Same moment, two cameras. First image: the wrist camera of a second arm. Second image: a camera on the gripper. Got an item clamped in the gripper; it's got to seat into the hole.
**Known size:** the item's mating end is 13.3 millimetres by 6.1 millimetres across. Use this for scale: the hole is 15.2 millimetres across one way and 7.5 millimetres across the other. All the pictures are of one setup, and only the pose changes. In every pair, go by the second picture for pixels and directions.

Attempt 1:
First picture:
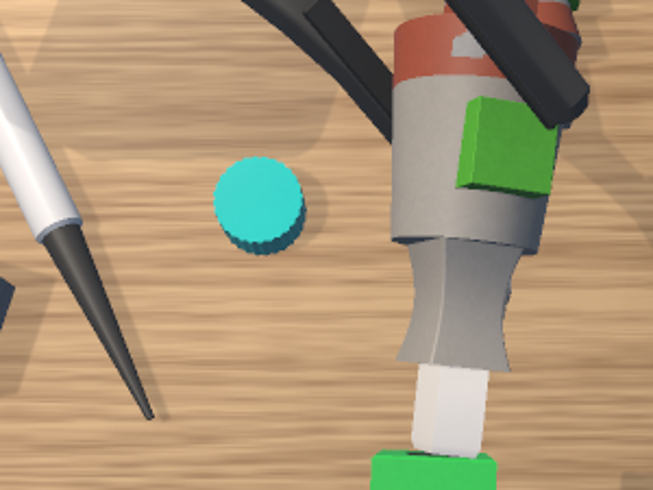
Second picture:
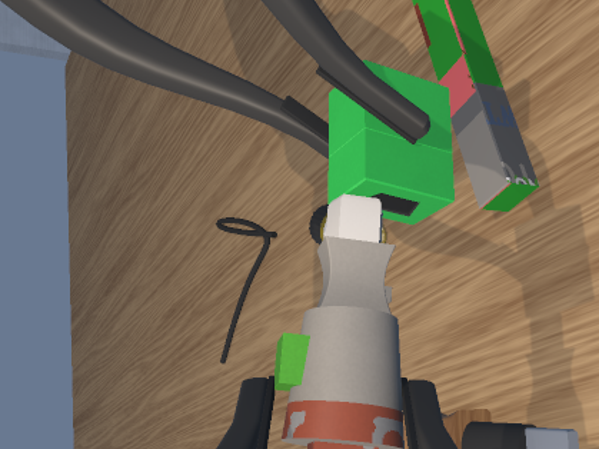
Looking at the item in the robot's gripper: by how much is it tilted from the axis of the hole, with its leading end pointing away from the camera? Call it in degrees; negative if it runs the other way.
-2
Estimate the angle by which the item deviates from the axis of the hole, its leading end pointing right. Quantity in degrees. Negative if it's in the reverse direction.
4
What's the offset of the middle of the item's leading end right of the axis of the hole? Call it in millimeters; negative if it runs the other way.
-8
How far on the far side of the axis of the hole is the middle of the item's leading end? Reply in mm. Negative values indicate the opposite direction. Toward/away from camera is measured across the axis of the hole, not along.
-4
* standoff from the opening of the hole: 1 mm

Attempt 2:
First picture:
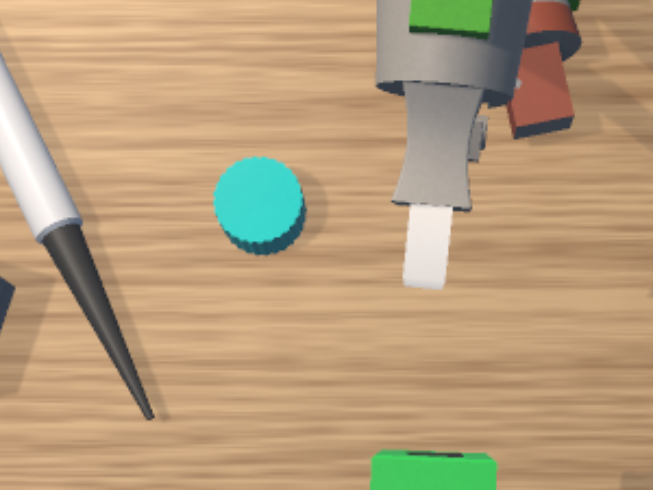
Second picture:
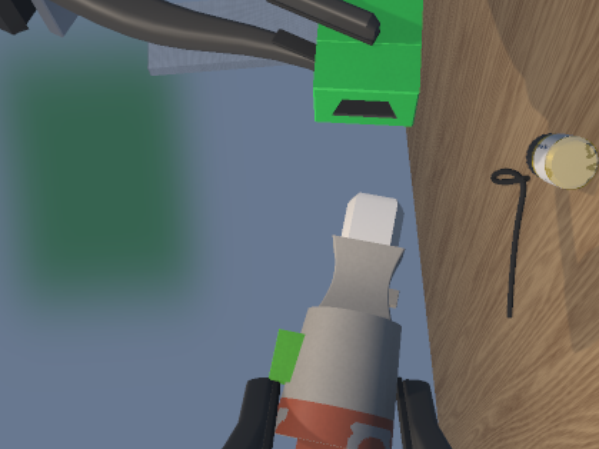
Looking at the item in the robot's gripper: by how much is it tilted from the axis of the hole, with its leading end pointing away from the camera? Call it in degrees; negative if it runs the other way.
-4
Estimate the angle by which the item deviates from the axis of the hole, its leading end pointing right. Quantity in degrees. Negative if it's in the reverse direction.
7
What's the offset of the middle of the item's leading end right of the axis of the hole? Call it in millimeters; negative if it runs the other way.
4
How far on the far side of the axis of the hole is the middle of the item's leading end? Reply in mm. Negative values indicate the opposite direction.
-2
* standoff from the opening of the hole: 24 mm
